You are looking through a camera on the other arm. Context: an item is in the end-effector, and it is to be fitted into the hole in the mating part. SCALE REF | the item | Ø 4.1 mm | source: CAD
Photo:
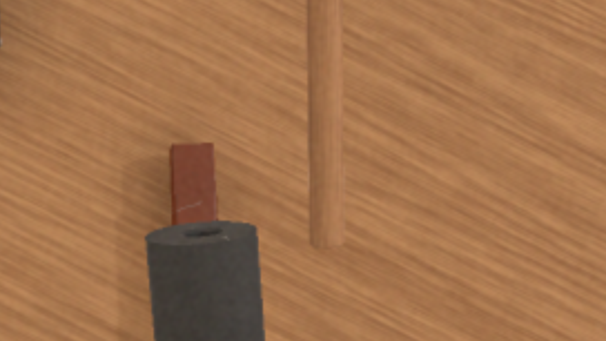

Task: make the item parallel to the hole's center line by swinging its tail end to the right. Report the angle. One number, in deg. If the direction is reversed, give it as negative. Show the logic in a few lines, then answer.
Tip at (326, 246)
20 mm back along its center line: (325, 70)
If it were straight, that would be at (315, 71)
The difference has a component of 9.9 px to the right
At about 8.98 px/mm, that's 9.9 / 8.98 = 1.1 mm
Its tail end leans asin(1.1 / 20) = 3° that way, so its tip points to the left
Final answer: -3
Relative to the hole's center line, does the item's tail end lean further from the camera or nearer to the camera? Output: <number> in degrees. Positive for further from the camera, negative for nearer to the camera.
2
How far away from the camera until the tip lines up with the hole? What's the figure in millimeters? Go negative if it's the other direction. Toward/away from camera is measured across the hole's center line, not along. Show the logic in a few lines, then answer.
Tip at (326, 246), hole at (201, 232)
Gap along the axis ≈ 1.9 mm
Pushed straight in, it lands at (327, 263)
Its miss has a component of 39.3 px nearer to the camera
Scale that way ≈ 1.71 px/mm
Offset = 39.3 / 1.71 = 23.0 mm
Final answer: 23.0
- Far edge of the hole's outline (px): (201, 228)
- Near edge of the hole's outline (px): (200, 236)
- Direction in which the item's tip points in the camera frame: [0.02, 0.99, 0.16]
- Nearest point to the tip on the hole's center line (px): (200, 218)
